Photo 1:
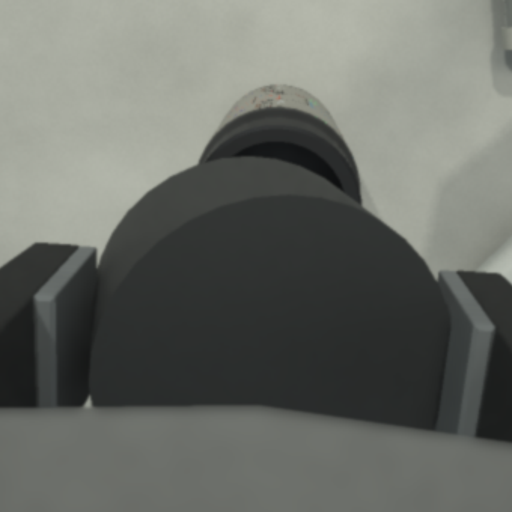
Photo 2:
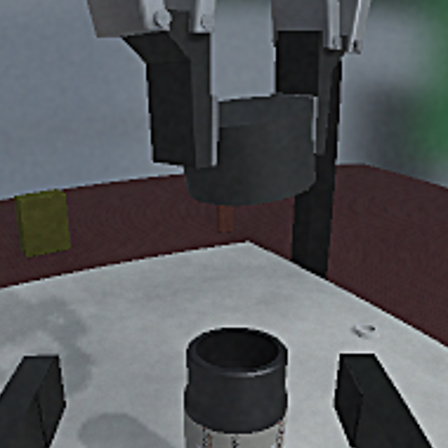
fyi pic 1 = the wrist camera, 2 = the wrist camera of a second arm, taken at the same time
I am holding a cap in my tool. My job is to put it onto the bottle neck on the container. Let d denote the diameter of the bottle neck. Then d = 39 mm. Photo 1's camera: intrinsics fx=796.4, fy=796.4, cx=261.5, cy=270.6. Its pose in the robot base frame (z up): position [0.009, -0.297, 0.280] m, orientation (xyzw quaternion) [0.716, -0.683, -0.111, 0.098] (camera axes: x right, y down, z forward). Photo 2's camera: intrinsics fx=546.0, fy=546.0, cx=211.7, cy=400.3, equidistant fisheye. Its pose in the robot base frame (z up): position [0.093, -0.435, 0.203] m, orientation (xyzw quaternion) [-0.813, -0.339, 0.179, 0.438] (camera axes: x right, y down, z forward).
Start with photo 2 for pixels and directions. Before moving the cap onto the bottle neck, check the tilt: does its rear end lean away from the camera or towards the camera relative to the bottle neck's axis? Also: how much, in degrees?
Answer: towards, 9°

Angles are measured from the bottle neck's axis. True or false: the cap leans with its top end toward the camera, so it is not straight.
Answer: True

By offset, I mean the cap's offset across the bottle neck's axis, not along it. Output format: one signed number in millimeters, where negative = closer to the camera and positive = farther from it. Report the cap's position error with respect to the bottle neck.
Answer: 3.0

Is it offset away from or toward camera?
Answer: Away

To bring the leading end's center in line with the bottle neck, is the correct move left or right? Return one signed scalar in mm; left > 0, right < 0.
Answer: 3.2

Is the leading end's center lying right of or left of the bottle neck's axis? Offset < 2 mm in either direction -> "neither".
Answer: right
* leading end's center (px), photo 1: (242, 303)
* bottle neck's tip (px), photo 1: (275, 212)
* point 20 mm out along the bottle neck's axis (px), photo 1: (275, 234)
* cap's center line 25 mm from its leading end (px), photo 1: (277, 374)
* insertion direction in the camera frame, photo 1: [0.03, -0.29, 0.96]
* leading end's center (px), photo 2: (251, 181)
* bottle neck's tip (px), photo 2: (237, 348)
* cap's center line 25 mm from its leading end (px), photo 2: (242, 112)
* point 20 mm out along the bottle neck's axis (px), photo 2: (238, 300)
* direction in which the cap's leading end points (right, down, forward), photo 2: [0.15, 0.73, 0.66]
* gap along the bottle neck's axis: 63.5 mm
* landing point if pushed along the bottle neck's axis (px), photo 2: (245, 345)
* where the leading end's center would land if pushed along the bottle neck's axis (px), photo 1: (256, 209)
